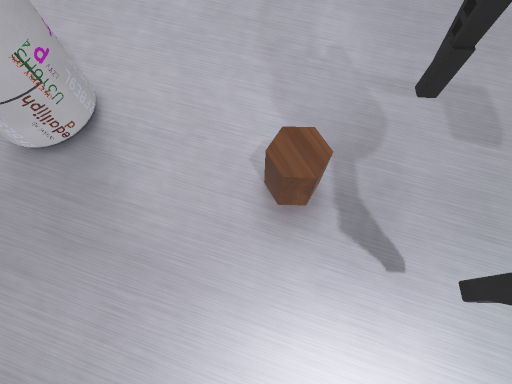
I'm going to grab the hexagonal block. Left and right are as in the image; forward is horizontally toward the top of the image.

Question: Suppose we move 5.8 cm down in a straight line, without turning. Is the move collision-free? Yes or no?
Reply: No
